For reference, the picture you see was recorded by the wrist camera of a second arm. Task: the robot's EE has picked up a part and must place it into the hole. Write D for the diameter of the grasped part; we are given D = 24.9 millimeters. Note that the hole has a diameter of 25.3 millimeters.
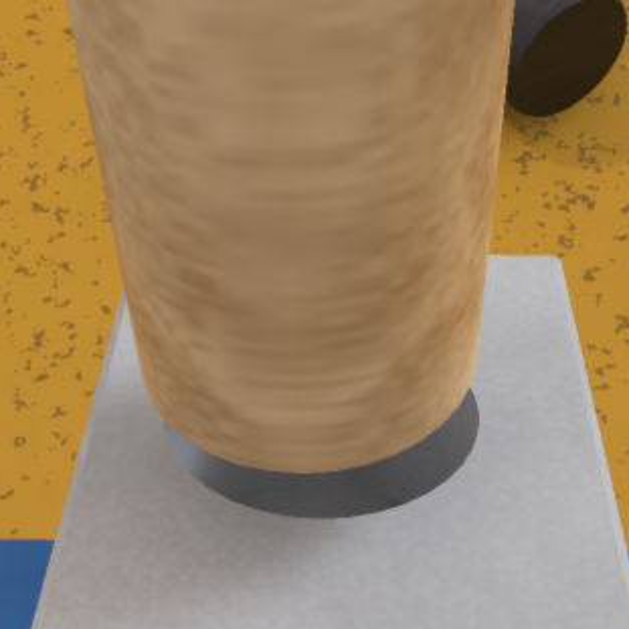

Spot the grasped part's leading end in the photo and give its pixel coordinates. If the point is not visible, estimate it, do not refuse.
(308, 348)

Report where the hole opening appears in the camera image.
(322, 409)

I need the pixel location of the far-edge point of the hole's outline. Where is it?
(321, 320)

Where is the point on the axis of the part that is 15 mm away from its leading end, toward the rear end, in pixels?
(300, 180)

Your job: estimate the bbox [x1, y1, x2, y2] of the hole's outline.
[164, 320, 478, 518]

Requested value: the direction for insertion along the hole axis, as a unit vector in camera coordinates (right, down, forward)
[-0.01, 0.74, 0.68]

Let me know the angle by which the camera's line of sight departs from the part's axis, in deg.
45.9

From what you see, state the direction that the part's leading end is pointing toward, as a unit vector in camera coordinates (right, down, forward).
[0.02, 0.63, 0.77]

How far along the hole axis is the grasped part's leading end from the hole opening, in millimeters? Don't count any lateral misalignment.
8 mm

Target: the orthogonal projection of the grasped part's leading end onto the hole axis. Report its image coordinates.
(322, 326)

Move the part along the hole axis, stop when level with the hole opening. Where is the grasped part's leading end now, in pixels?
(309, 432)

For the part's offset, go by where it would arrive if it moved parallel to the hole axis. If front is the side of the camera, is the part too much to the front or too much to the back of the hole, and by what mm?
Too much to the front, 3 mm.

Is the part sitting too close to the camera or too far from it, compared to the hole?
Too close

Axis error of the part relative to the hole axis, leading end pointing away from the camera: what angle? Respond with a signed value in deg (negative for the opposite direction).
8.2

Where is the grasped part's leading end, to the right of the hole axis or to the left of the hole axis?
Left

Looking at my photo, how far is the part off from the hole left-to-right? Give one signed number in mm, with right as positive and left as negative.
-1 mm
